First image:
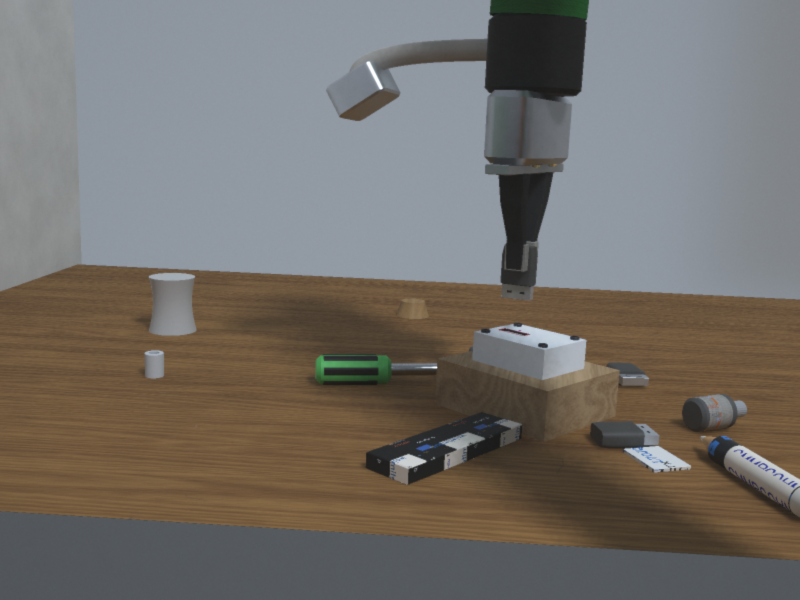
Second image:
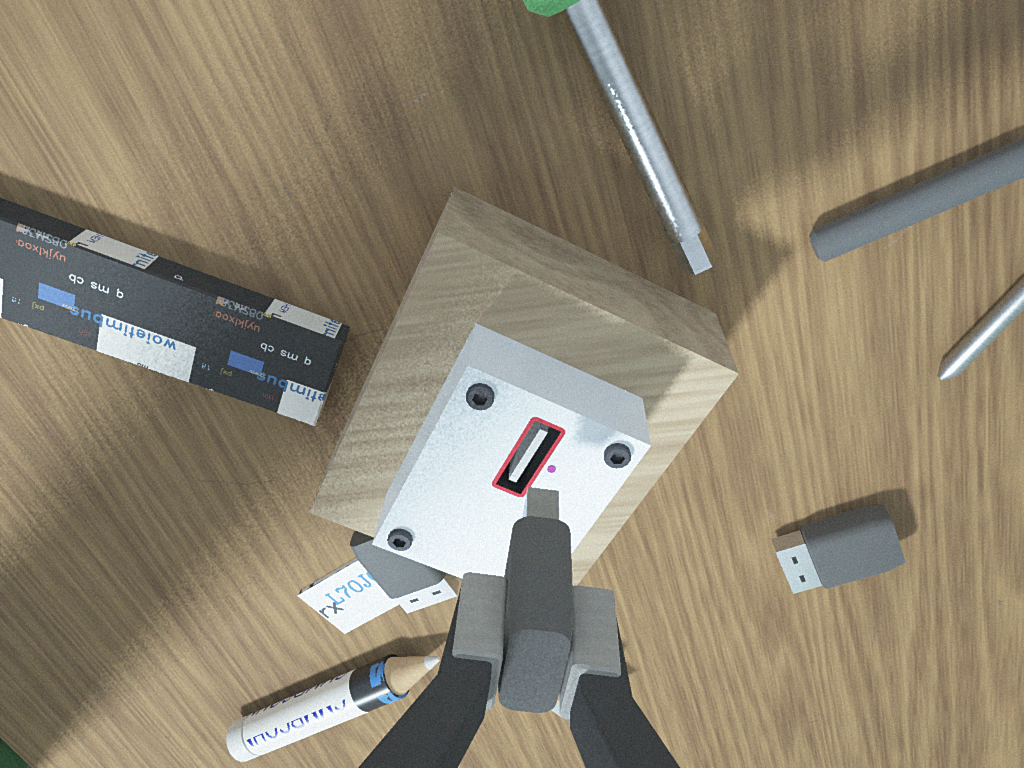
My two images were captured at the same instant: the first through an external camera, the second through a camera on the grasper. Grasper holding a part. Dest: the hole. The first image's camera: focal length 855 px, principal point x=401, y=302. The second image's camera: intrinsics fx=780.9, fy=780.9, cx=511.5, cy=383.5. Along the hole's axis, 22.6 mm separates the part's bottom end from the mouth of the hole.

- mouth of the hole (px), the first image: x=514, y=332
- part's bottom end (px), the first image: x=516, y=298
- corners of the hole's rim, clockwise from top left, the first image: x=499, y=329, x=505, y=328, x=529, y=334, x=523, y=335
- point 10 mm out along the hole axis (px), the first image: x=515, y=317
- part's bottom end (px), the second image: x=536, y=525
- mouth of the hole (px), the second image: x=527, y=458
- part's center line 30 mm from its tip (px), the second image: x=534, y=645
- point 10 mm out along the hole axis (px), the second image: x=526, y=486
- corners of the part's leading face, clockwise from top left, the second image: x=527, y=485, x=559, y=489, x=544, y=563, x=514, y=559
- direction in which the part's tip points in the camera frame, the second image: [0.04, -0.53, 0.85]
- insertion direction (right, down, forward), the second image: [0.05, -0.53, 0.85]
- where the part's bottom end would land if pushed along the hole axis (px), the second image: x=538, y=458
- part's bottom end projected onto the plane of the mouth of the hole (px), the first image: x=514, y=331

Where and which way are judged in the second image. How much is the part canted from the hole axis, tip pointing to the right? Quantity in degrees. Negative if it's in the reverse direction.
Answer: -1

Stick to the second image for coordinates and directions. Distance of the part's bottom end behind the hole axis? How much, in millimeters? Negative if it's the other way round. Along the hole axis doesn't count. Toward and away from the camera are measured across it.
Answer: -0.2

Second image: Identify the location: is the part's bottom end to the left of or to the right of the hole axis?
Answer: right

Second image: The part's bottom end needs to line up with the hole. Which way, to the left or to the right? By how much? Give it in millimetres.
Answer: left, 2.4 mm

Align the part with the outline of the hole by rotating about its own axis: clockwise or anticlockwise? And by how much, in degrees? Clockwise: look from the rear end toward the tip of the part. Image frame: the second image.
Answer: clockwise, 19°

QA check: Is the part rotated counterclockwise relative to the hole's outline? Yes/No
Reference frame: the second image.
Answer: Yes
